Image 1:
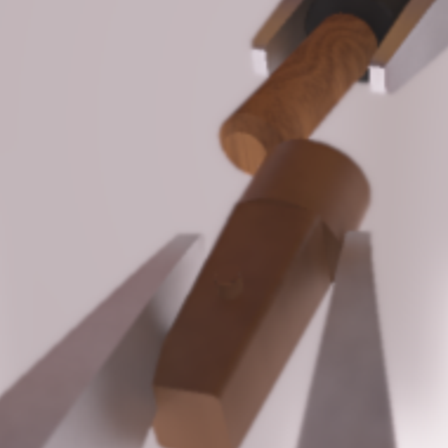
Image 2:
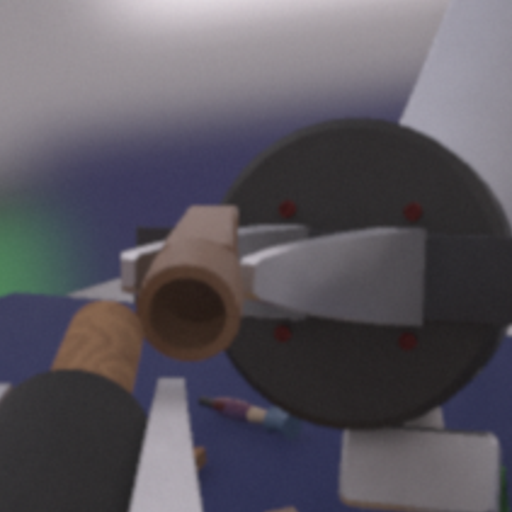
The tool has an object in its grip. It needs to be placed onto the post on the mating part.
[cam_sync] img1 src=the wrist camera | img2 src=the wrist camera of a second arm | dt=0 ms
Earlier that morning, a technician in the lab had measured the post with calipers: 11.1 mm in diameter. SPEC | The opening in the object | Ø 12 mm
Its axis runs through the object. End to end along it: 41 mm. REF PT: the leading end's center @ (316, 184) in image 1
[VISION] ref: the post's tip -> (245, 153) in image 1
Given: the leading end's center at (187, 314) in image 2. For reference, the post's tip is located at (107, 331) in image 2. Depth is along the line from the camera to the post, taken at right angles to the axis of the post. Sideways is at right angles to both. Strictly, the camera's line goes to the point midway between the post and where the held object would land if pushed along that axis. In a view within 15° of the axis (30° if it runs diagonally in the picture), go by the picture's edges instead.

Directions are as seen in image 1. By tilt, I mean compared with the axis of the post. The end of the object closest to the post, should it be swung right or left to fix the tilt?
It should be swung right.

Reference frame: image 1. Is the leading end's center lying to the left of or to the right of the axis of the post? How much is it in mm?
Right, 10.5 mm

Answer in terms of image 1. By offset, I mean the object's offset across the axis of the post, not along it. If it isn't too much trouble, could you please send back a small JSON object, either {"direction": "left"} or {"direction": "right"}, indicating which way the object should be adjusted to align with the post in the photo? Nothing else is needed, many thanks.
{"direction": "left"}

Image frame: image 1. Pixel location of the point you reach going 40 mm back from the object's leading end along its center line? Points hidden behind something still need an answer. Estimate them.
(193, 413)

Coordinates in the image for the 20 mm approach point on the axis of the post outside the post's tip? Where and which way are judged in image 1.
(169, 236)

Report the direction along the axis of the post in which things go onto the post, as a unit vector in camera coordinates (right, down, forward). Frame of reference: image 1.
[0.32, -0.50, 0.81]

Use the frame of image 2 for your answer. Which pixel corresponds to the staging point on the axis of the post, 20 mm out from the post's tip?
(119, 292)

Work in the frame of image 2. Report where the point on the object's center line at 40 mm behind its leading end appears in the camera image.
(213, 235)

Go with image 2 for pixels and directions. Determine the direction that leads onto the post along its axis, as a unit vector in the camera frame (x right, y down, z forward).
[0.02, 0.27, -0.96]

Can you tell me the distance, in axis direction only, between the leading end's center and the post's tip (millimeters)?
2.1 mm

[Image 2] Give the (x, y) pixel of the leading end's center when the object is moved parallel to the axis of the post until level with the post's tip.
(187, 318)

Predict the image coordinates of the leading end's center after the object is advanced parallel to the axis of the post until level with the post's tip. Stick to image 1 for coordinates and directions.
(323, 176)
